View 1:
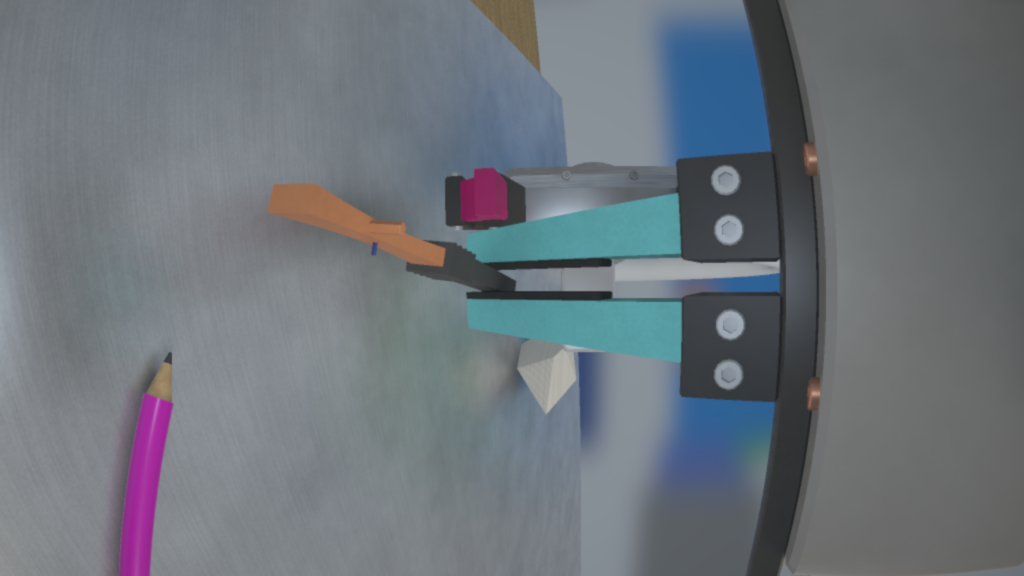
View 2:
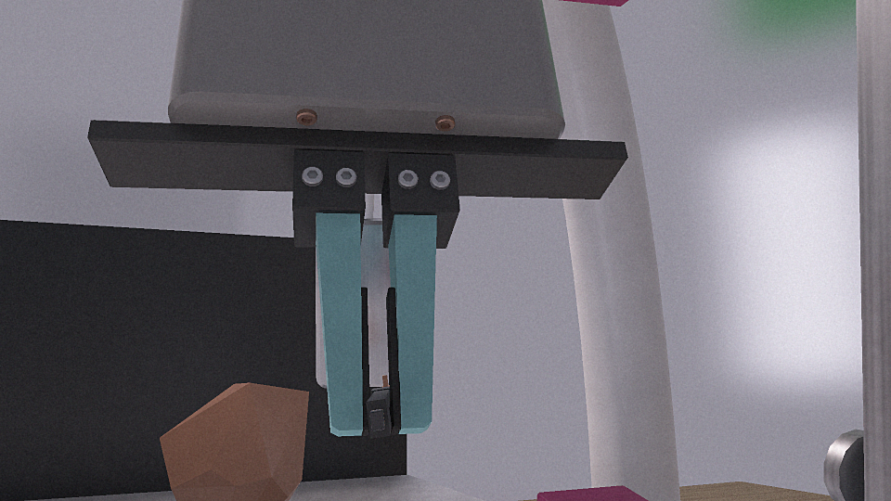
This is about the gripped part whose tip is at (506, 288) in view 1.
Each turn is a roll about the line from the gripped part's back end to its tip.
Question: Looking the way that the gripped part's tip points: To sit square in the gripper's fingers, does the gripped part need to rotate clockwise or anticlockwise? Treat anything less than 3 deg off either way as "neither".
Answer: anticlockwise
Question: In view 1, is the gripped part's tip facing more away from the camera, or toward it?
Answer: away
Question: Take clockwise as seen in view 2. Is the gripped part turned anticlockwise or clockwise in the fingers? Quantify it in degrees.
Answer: anticlockwise, 7 deg
